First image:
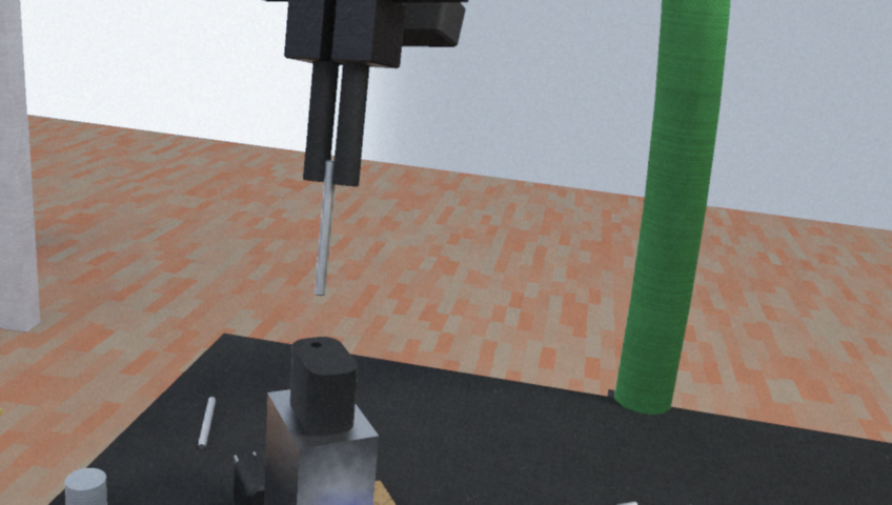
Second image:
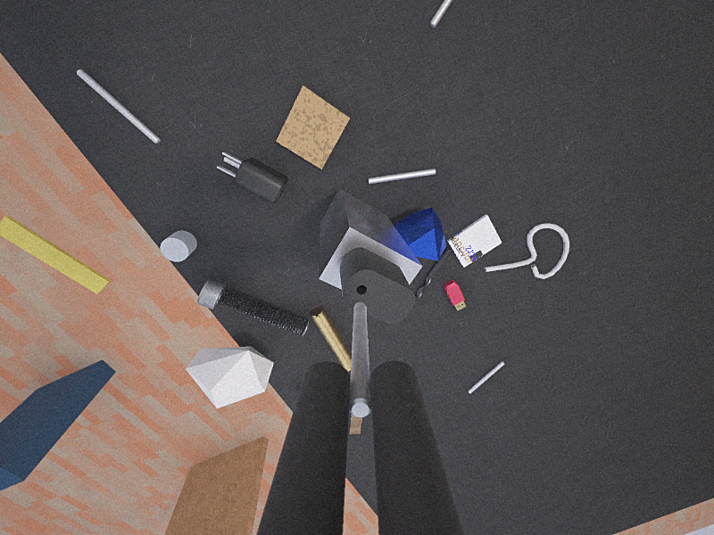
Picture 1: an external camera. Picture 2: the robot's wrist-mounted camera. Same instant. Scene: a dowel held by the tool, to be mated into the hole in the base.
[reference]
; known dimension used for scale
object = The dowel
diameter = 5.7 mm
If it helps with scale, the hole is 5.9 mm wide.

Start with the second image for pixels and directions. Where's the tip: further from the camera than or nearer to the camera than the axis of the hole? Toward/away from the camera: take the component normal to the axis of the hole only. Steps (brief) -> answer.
The second image: tip at (360,307), hole at (361,289)
The first image: tip at (319,295), hole at (316,344)
Let g be the gap along the axis, d the offset away from the second image's camera, and s the offset to the right in the second image
s ≈ -2.7 mm
In the second image it looks 7.7 mm out along the axis: 0.5 g + 0.87 d + 0.01 s = 7.7
In the first image it looks 25.1 mm out along the axis: 0.9 g - 0.38 d - 0.21 s = 25.1
Solving: g = 25.0 mm, d = -5.5 mm
So: Nearer
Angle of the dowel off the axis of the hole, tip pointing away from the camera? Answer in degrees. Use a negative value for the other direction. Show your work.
If it were straight, the dowel would be seen about 33° from end-on
It's seen about 22° from end-on
Its rear end leans 33 - 22 = 11° nearer to the camera, so its tip points further from the camera
So: 11
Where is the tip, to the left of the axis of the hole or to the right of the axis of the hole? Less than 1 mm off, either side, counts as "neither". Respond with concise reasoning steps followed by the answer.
Tip at (360,307), hole at (361,289)
Gap along the axis ≈ 24.9 mm
Pushed straight in, it lands at (355,282)
Its miss has a component of 5.0 px to the left
Scale that way ≈ 1.83 px/mm
Offset = 5.0 / 1.83 = 2.7 mm
So: Left
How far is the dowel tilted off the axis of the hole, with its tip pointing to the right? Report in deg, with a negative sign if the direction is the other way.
4
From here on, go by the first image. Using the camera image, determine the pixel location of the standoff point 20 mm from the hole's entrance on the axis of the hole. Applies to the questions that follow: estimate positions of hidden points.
(318,308)
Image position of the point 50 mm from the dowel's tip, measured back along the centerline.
(328,196)
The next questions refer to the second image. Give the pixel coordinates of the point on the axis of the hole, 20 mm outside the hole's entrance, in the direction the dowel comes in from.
(366,309)
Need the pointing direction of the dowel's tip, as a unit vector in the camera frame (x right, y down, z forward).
[-0.02, -0.24, 0.97]
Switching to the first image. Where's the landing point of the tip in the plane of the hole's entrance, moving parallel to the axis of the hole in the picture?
(317,339)
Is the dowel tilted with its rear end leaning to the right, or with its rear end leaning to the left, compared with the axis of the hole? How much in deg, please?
Right, 2 deg
